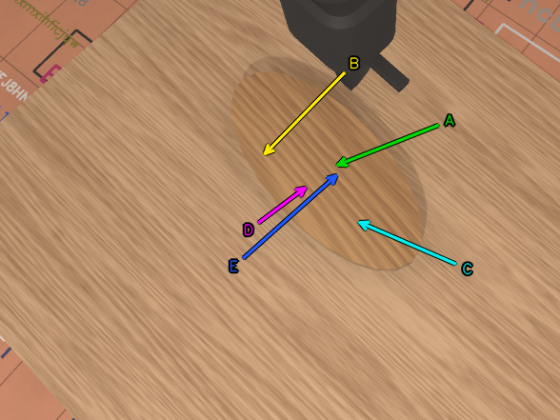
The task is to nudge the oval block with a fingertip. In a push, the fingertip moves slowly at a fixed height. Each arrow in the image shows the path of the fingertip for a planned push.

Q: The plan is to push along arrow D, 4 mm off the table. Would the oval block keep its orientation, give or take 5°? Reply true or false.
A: true

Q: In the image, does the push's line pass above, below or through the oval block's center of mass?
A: Through it

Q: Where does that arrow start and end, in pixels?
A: From (259, 222) to (304, 188)
